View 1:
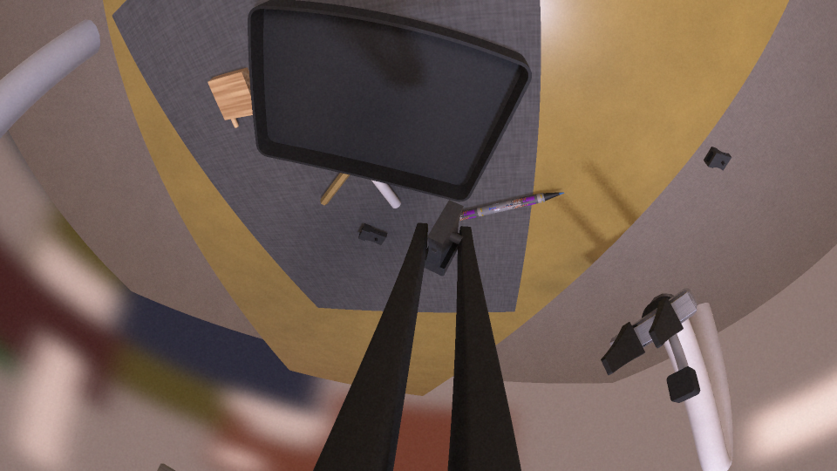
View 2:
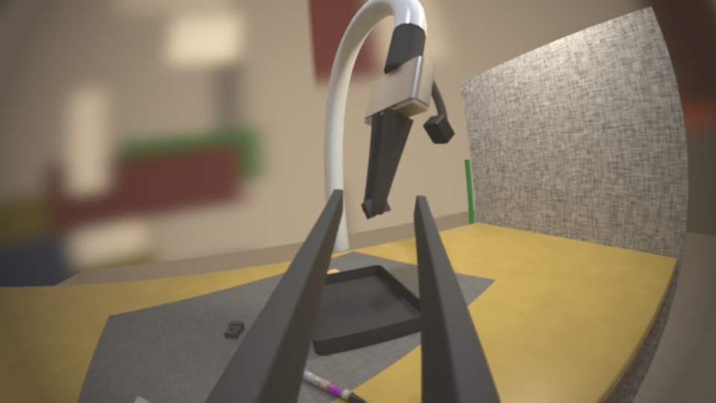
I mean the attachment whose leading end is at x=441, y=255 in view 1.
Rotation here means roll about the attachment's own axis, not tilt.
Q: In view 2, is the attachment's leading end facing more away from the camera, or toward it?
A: Toward

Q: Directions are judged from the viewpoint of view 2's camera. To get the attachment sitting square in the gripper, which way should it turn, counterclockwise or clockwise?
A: Clockwise
